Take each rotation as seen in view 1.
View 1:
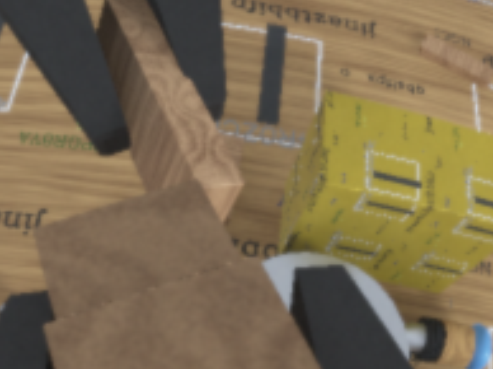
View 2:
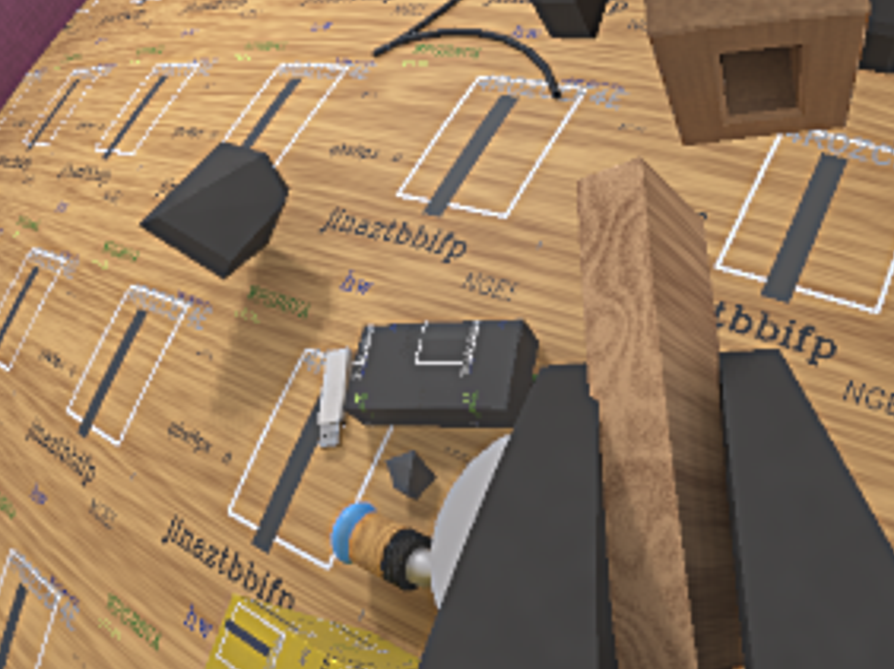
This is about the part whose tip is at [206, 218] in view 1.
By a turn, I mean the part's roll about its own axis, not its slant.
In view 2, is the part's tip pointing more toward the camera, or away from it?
Away

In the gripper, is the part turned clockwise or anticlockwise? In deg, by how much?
23 degrees clockwise
